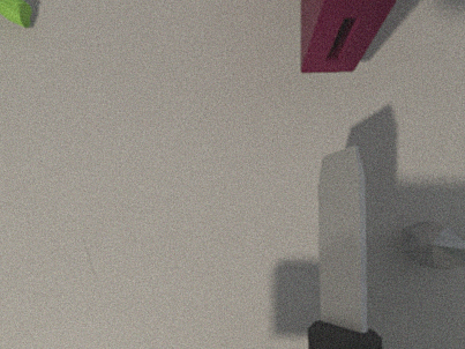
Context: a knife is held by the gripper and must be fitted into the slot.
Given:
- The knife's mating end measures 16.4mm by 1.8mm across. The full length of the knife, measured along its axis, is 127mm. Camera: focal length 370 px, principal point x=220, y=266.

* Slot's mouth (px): x=341, y=42
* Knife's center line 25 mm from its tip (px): x=340, y=246
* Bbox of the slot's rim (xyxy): [327, 19, 357, 60]
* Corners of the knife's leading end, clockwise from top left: x=322, y=156, x=354, y=145, x=357, y=145, x=325, y=157
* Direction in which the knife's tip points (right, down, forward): [-0.04, -1.00, -0.07]
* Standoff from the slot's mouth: 27.6 mm
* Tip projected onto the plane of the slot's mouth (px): x=339, y=46
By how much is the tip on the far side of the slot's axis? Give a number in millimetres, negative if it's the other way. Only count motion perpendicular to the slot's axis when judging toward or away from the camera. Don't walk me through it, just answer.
+1.7
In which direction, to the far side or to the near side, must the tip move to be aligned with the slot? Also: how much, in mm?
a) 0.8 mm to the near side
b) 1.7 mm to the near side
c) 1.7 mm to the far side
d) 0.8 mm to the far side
b
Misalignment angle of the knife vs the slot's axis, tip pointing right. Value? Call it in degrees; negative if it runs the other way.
-1.1
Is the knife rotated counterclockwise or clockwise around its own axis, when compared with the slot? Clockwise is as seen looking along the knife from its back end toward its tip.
Clockwise
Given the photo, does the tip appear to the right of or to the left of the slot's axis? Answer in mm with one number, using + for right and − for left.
-0.4
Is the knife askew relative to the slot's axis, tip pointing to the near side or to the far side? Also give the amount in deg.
4.4 degrees to the near side
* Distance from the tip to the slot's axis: 1.8 mm
